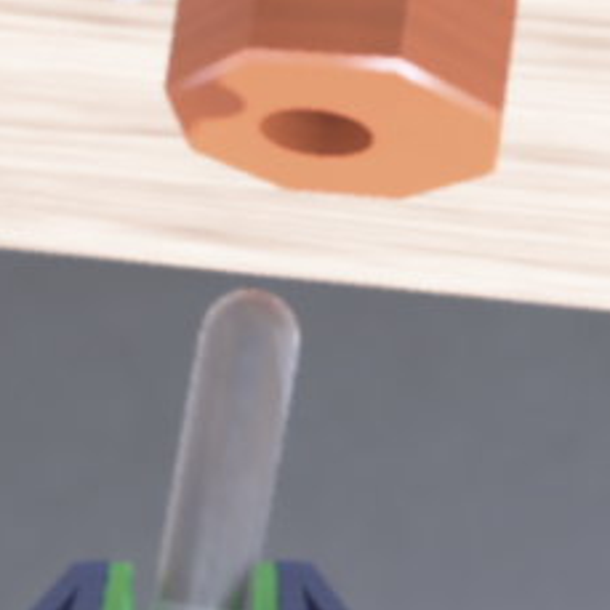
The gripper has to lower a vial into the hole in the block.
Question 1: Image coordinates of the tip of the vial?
(257, 293)

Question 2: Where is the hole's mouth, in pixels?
(316, 133)

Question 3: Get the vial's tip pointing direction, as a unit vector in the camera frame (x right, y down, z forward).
[0.18, -0.98, 0.07]

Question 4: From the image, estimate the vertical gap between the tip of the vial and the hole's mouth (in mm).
19.7 mm

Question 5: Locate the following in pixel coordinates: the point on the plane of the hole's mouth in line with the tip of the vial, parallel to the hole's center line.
(285, 104)

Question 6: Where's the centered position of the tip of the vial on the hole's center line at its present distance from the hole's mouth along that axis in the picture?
(290, 315)

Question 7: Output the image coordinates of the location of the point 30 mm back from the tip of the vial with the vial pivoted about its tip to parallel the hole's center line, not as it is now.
(214, 592)

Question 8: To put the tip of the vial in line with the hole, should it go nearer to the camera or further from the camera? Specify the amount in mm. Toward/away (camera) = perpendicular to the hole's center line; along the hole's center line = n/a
Further, 6.3 mm

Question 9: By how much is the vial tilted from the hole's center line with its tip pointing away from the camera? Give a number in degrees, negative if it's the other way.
-2

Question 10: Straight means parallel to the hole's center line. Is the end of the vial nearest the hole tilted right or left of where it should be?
right

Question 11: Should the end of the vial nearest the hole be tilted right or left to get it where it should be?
left
